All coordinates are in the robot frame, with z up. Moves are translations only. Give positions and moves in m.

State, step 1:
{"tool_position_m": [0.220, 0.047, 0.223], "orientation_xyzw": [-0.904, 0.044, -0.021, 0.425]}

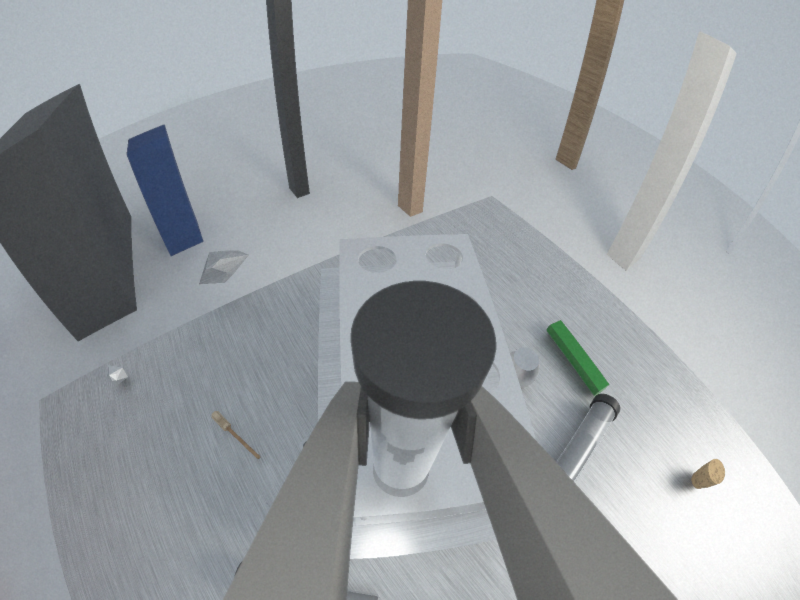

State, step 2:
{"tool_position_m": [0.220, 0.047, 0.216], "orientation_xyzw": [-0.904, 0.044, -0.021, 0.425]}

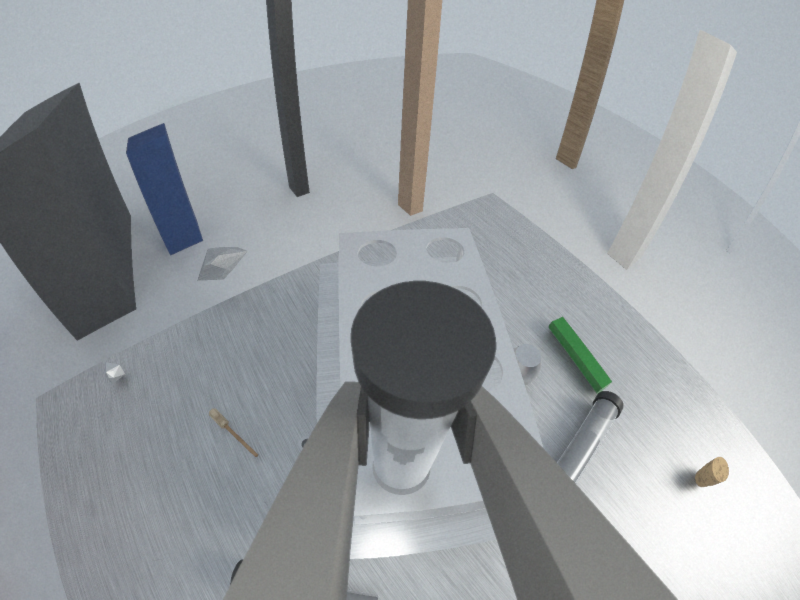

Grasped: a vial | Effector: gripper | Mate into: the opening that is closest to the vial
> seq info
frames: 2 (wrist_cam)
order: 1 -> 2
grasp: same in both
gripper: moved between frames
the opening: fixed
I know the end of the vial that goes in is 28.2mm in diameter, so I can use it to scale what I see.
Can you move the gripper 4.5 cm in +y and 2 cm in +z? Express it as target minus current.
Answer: [0.000, 0.045, 0.020]
